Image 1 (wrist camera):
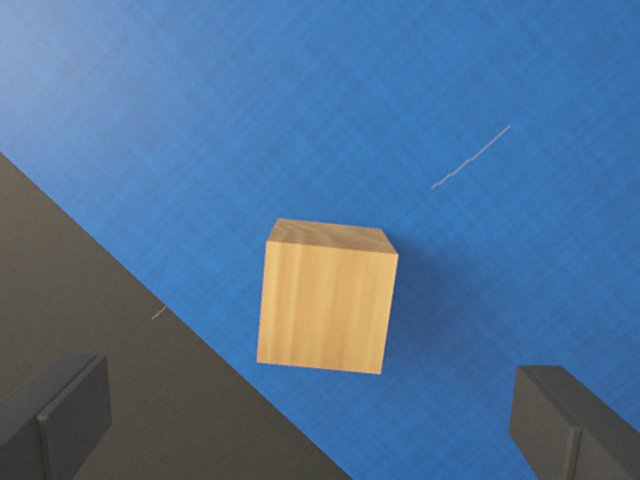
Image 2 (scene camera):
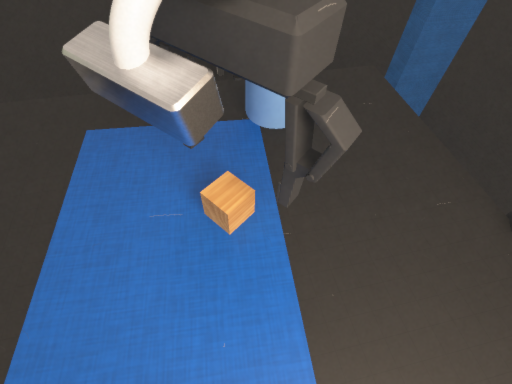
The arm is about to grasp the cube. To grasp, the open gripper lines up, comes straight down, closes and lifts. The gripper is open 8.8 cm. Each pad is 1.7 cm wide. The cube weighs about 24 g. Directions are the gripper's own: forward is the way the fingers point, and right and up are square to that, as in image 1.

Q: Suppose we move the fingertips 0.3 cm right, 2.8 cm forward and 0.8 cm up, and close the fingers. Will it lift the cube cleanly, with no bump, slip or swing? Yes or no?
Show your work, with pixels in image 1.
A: Open fingertips: (162, 308) and (482, 316)
Their height above the table: 3.0 cm
Way in: clear.
The fingers overlap it by 0.4 cm from their tips.
Width at the pads: 3.4 cm
Once gripped, the pads press on it about 5° from head-on.
Weight: about 24 g
Center of mass: (324, 289), 0.2 cm horizontally from the middle of where it's gripped
The pads can hold that.
Answer: Yes

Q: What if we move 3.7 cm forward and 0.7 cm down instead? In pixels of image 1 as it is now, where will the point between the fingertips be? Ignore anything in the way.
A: (313, 348)

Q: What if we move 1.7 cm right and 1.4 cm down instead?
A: (384, 452)

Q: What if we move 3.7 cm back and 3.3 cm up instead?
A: (313, 317)
